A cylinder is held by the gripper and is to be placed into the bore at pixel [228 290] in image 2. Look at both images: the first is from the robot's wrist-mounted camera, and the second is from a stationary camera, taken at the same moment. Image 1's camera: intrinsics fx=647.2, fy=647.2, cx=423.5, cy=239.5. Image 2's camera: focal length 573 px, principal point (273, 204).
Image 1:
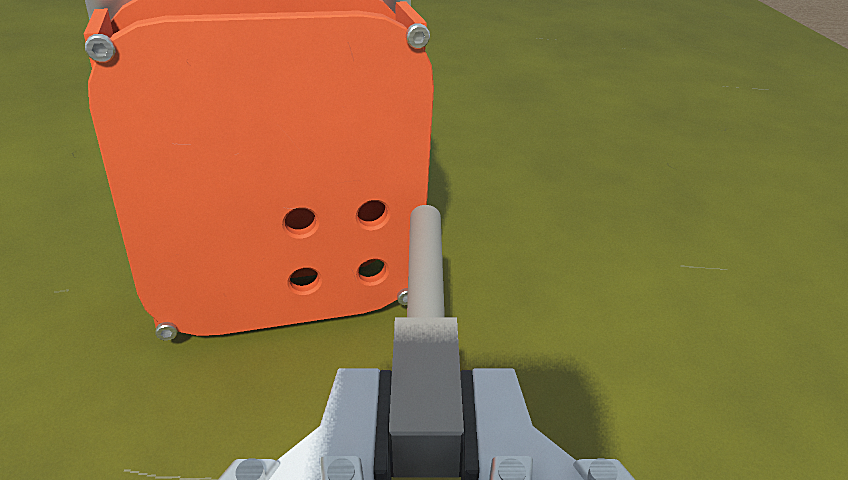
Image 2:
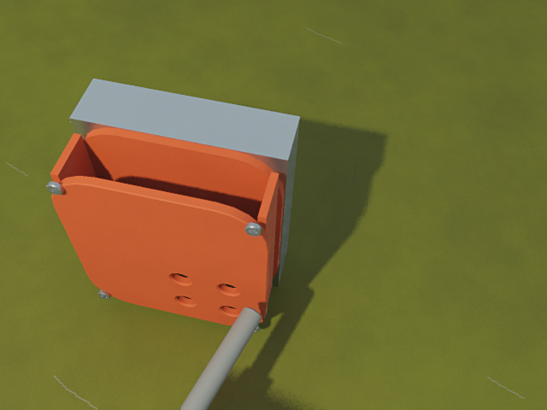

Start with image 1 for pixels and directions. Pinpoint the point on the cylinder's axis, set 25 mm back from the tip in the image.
(425, 269)

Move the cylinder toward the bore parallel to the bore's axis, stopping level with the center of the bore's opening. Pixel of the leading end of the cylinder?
(416, 200)

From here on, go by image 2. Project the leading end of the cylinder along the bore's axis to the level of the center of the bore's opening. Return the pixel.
(258, 292)

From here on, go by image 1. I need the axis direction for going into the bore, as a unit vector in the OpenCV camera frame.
[-0.28, -0.55, 0.79]

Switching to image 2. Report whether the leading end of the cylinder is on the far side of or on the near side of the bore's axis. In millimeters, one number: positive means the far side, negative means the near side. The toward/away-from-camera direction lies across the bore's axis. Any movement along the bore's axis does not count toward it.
-5.4

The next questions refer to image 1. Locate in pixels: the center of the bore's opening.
(373, 215)

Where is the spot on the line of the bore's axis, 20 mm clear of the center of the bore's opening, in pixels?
(389, 254)

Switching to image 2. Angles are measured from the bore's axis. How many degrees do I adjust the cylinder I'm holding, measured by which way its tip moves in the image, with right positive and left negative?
-16°

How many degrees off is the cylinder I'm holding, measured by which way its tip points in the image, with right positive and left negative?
16°

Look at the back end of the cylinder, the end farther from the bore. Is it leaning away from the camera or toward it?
Away

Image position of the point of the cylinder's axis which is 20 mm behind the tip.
(227, 353)

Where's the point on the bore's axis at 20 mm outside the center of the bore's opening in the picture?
(215, 333)

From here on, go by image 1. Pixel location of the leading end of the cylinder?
(425, 215)

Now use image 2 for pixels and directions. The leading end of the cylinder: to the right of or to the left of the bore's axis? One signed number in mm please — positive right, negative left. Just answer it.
12.6

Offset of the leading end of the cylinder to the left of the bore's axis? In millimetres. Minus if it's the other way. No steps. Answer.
-12.6

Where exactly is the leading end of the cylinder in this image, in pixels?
(253, 312)
